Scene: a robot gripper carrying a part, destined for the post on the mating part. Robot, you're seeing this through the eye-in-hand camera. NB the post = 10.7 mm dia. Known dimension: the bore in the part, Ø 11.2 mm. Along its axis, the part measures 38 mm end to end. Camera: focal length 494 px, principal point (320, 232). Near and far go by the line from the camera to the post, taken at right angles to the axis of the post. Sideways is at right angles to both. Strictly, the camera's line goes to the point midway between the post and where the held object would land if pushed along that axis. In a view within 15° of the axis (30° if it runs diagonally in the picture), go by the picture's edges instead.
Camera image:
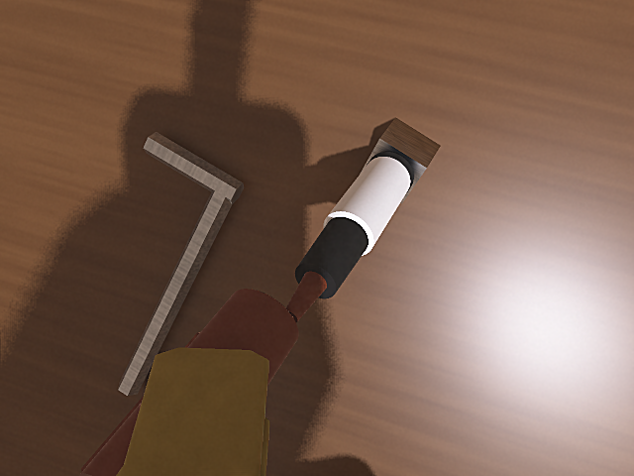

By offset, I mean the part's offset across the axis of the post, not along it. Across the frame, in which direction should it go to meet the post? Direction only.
right

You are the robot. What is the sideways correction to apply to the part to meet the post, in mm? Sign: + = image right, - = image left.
+3.9 mm
